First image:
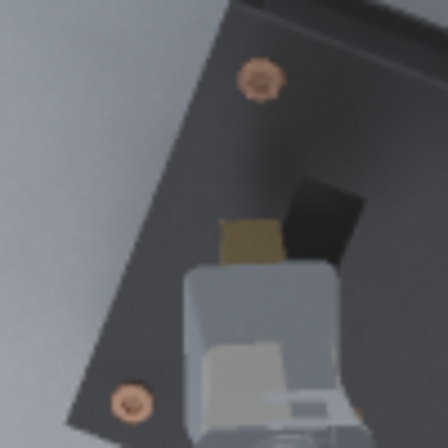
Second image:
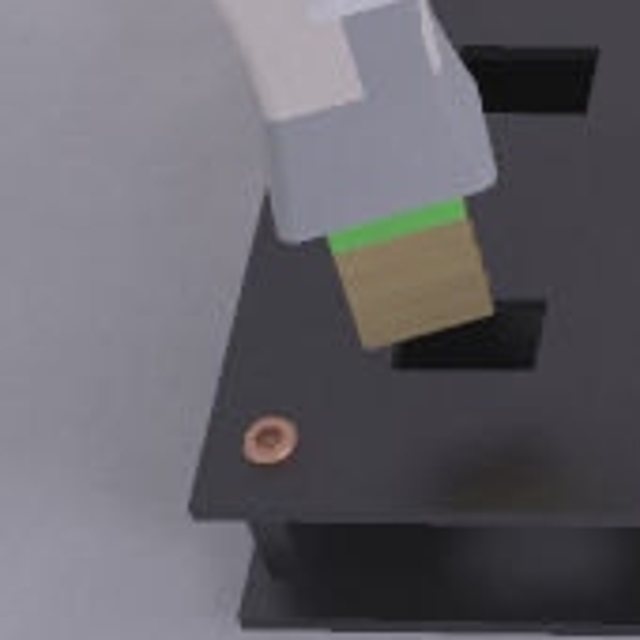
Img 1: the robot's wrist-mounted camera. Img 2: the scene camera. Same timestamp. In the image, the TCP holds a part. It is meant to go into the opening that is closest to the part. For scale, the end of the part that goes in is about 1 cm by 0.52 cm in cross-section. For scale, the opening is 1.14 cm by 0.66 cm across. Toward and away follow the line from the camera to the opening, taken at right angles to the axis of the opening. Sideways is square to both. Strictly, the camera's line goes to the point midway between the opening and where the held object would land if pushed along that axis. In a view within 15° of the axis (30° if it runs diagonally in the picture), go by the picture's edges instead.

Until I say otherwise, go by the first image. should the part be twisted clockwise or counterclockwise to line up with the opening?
clockwise
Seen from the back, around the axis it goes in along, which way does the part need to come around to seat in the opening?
Clockwise
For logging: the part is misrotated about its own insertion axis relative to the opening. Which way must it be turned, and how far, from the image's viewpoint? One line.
clockwise 21 degrees
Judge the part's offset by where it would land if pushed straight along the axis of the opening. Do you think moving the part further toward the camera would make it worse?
Yes
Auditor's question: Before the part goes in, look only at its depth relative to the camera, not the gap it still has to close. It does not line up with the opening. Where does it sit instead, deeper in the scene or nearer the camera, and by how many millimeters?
Nearer the camera, 0.7 mm
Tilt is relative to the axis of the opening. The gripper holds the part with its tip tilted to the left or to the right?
The tip is tilted to the left.
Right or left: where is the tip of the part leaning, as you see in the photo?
left
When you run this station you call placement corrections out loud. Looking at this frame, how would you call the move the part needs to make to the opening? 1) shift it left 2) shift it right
2
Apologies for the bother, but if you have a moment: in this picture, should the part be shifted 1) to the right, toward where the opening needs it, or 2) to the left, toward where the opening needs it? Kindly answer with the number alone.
1
